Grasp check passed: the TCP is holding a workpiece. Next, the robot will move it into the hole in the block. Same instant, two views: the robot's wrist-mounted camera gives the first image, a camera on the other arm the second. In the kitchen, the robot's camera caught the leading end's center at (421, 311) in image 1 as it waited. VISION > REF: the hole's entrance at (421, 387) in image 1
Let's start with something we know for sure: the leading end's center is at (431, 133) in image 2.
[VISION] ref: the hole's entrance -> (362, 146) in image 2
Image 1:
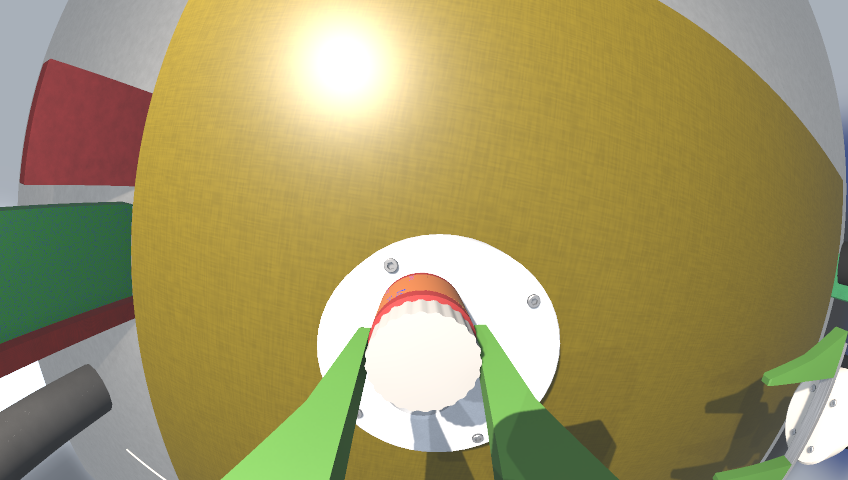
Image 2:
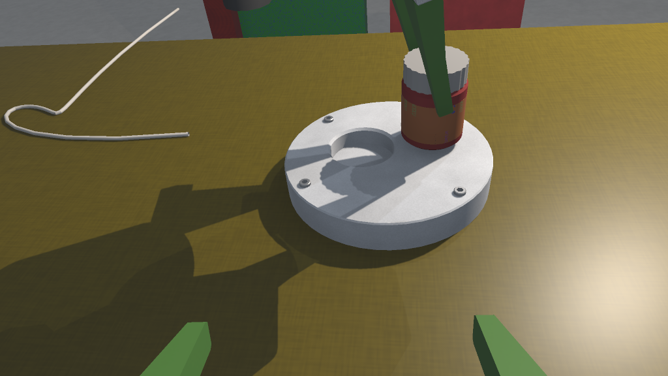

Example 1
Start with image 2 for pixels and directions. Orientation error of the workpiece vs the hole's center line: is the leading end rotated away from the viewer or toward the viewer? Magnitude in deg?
away, 2 degrees

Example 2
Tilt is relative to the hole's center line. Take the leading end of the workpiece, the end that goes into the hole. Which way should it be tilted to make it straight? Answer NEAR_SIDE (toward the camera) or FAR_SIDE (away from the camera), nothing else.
NEAR_SIDE

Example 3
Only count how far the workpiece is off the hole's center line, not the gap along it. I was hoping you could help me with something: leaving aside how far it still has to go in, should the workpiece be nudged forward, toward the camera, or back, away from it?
forward

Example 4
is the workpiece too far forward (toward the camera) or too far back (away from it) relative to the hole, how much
too far back, 7.1 mm

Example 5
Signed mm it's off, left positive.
-43.6 mm

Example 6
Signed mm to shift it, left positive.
43.6 mm

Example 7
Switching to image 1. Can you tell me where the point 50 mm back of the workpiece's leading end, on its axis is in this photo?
(423, 365)

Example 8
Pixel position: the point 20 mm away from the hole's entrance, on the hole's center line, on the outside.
(419, 410)

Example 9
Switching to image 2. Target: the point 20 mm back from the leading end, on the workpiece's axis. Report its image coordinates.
(432, 106)

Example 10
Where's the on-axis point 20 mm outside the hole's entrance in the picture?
(360, 119)

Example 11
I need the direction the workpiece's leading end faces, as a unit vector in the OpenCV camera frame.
[0.08, 0.74, 0.67]

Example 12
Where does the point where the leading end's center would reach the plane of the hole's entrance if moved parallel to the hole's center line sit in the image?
(430, 138)

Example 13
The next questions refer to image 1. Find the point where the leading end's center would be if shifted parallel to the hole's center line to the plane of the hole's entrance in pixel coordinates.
(421, 309)
